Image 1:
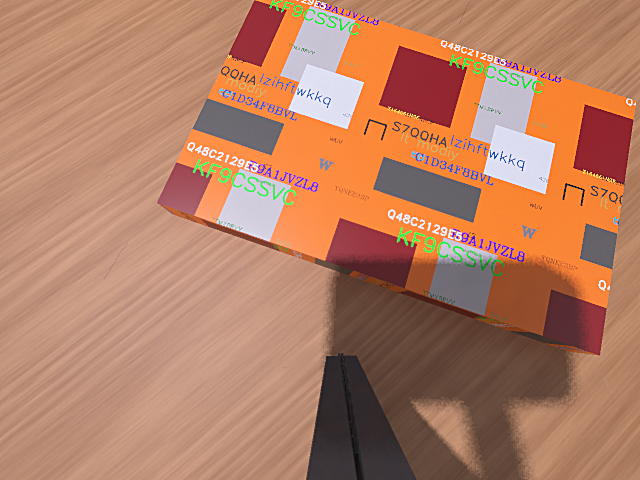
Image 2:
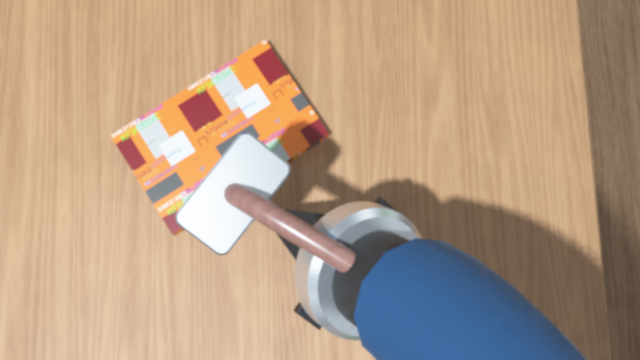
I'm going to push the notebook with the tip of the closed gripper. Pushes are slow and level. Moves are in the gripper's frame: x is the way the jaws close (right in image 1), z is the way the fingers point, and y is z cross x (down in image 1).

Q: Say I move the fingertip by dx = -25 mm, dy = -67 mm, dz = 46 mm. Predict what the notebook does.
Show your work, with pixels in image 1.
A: The push goes from (339, 372) to (266, 134).
In image 1, it goes mostly up.
The center of mass is at (406, 156).
The push's line passes left of the center of mass.
Pushing up, left of the center of mass, turns it clockwise.
Answer: It slides, and turns clockwise by about 25° (seen from above).
